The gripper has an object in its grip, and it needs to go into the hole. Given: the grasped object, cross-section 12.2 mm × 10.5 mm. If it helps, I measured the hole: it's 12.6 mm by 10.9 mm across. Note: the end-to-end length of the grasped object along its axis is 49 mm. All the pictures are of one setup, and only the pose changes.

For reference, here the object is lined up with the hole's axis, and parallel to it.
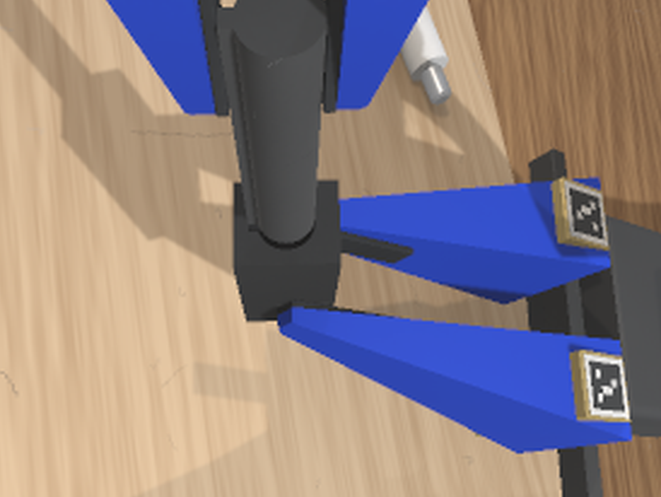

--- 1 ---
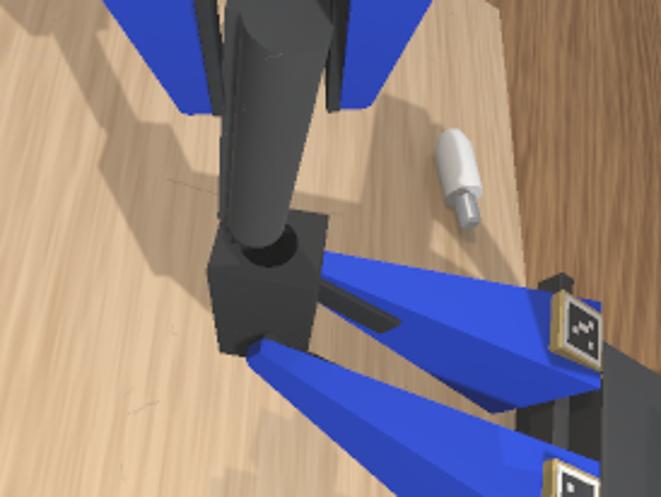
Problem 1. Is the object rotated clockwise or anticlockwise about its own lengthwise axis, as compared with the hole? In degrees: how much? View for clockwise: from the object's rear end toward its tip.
1° anticlockwise
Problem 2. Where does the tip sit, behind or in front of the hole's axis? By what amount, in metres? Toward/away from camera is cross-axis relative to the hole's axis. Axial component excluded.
0.0019 m behind
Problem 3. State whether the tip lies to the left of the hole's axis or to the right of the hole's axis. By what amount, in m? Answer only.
0.0022 m left

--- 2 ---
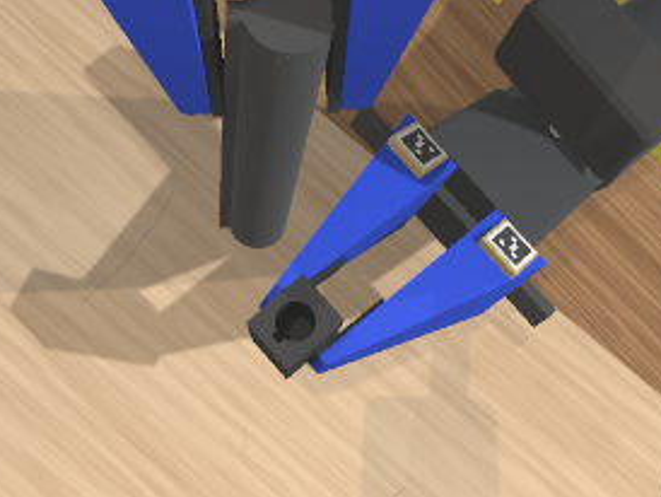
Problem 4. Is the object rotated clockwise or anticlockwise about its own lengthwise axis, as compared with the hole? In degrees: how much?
40° clockwise
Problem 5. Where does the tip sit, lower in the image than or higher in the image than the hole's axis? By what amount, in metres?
0.0092 m higher
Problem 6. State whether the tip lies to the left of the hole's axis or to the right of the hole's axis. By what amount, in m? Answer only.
0.0078 m left

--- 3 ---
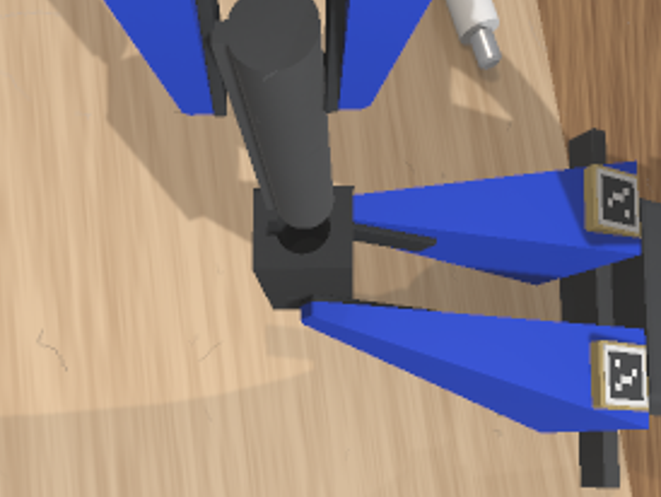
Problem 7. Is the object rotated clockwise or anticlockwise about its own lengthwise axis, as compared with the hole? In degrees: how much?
2° anticlockwise
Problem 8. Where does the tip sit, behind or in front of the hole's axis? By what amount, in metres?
0.0010 m behind
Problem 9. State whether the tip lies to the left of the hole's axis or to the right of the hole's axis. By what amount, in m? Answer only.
0.0014 m right
